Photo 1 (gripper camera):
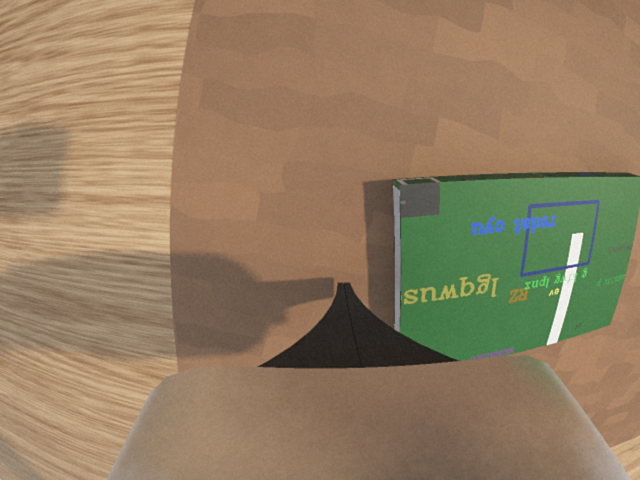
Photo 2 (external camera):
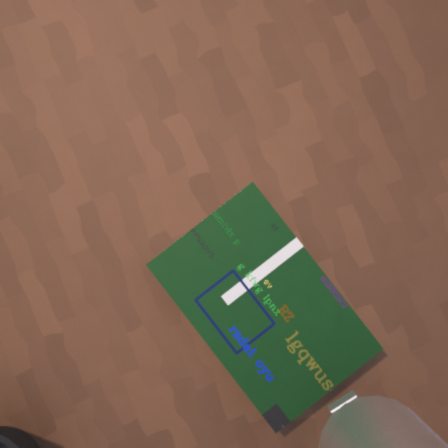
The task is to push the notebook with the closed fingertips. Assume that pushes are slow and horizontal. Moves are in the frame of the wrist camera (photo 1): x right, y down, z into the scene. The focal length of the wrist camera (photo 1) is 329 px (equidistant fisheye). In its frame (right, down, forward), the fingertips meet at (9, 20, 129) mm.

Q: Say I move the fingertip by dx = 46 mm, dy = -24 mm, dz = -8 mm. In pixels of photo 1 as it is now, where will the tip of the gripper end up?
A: (461, 231)

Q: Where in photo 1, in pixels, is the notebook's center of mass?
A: (535, 269)

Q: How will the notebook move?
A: It slides, and turns clockwise by about 10° (seen from above).
